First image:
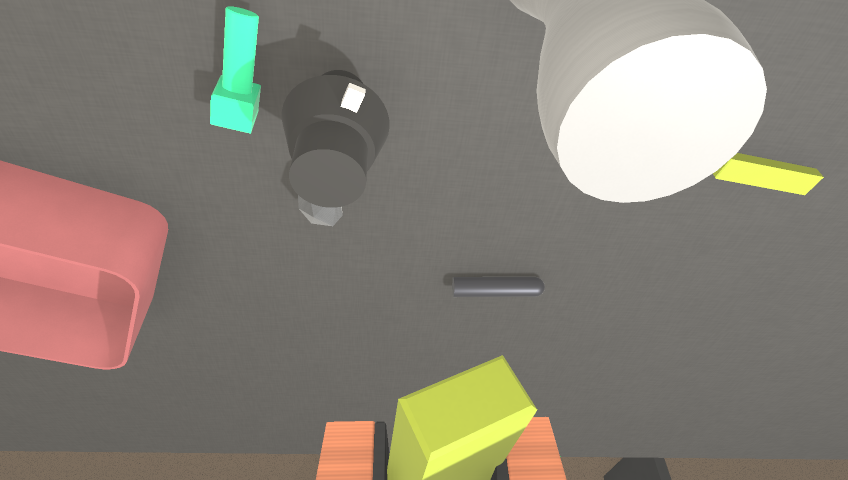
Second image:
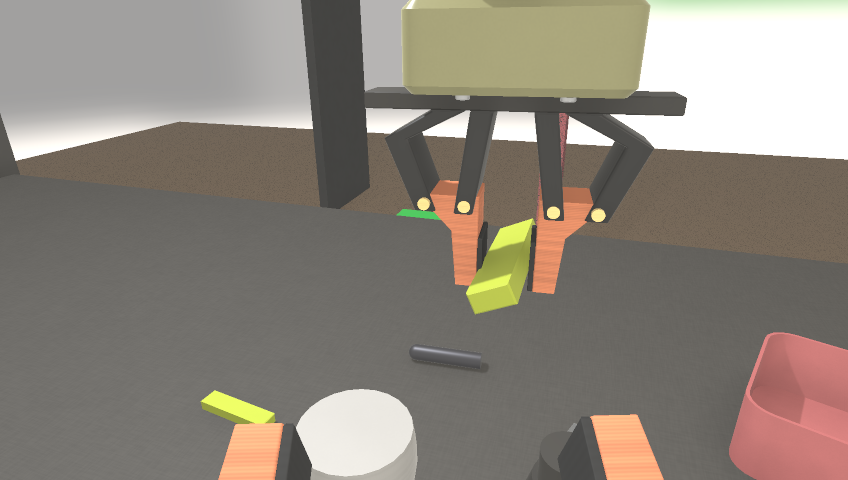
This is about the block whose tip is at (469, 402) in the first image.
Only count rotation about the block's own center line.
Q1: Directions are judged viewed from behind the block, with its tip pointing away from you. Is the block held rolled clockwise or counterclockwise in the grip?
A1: clockwise
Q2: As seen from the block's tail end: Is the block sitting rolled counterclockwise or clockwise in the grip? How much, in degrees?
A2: clockwise, 24°
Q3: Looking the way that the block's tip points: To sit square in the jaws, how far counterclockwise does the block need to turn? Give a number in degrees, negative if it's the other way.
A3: 24
